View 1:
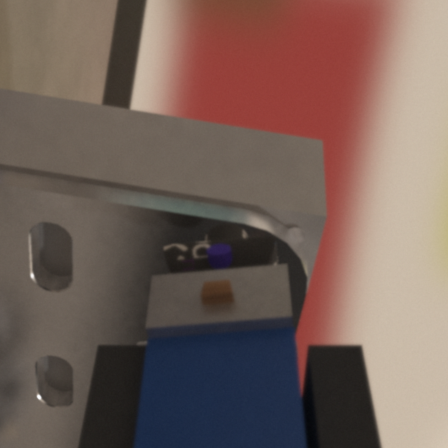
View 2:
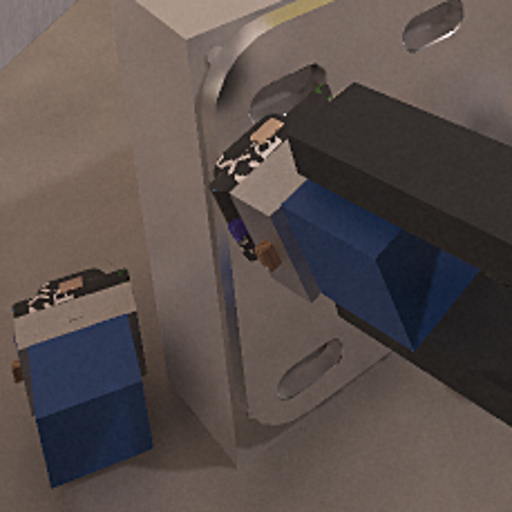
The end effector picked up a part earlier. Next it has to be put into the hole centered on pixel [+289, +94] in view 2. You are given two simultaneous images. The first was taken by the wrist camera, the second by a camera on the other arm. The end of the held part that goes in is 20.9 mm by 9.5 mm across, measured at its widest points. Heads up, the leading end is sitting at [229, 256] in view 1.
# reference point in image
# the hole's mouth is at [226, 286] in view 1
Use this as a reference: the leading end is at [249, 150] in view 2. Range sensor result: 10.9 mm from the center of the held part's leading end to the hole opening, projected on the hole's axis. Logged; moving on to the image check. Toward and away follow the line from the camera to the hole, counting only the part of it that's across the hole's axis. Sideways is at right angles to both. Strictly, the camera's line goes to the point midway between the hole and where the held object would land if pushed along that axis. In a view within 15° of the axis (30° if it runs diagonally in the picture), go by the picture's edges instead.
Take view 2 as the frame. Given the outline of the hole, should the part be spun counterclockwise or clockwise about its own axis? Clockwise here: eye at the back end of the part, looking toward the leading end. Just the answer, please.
Clockwise
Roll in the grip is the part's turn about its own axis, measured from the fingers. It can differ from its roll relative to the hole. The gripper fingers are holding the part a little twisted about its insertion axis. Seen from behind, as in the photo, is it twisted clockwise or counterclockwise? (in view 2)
Counterclockwise
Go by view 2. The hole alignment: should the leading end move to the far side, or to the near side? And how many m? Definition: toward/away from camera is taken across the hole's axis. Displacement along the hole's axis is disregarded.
Far side, 0.0101 m
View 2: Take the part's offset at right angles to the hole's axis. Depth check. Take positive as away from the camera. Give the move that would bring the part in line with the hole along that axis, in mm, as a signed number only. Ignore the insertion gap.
+10.1
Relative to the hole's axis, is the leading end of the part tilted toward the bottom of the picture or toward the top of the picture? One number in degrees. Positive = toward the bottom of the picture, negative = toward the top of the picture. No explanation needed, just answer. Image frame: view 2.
+8
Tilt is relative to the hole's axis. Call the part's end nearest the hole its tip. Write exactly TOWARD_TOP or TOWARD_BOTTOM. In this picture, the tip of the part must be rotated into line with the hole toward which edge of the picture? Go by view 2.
TOWARD_TOP
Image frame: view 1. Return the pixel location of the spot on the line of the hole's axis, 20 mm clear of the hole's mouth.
[217, 343]
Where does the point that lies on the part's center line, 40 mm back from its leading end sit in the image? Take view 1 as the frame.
[229, 414]
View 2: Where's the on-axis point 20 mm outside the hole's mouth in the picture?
[339, 131]
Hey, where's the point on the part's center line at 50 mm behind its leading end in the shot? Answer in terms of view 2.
[411, 235]
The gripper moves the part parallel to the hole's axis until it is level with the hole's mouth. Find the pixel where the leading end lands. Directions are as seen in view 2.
[223, 128]
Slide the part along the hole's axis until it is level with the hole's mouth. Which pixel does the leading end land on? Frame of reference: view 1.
[234, 228]
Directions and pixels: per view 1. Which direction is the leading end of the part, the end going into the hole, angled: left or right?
left
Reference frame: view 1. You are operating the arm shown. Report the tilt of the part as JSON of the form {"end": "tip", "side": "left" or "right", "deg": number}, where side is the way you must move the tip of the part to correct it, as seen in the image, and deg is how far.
{"end": "tip", "side": "right", "deg": 6}
